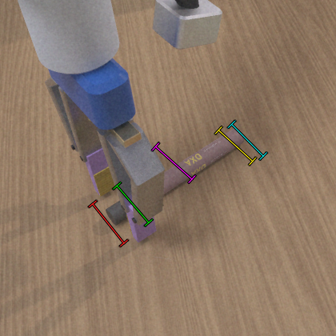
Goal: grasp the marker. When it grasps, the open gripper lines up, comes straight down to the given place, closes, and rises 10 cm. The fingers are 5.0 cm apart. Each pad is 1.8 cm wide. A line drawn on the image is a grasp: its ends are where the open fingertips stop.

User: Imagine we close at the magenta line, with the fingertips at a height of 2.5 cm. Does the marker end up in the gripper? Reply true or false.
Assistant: false
